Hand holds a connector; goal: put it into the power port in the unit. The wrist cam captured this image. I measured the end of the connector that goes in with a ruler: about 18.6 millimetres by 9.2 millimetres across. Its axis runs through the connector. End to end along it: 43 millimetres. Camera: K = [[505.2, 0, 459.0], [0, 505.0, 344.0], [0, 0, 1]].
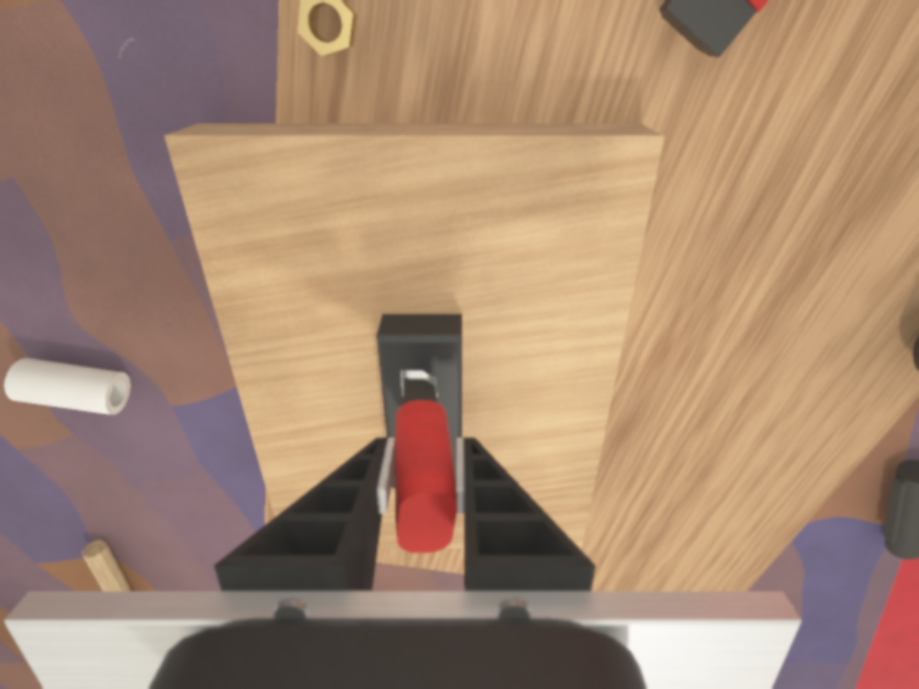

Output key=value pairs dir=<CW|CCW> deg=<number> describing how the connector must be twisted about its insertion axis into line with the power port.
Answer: dir=CCW deg=6
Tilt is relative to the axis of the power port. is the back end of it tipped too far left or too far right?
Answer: right
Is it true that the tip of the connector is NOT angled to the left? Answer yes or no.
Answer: no
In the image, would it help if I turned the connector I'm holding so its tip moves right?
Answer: Yes
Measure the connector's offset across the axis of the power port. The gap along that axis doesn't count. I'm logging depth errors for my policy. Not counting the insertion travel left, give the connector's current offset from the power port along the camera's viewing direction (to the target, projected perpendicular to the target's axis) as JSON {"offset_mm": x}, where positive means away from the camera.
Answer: {"offset_mm": -1.9}
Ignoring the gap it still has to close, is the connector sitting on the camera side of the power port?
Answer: Yes
